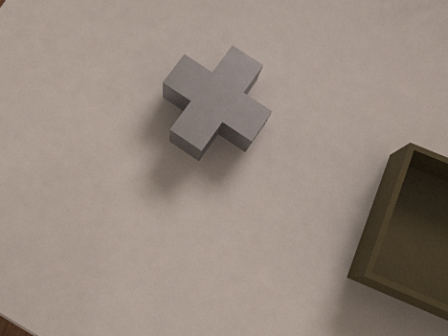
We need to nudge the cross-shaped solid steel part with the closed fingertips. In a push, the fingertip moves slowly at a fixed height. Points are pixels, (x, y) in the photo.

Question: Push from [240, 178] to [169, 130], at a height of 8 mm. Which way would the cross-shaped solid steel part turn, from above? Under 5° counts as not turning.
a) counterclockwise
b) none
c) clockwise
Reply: c
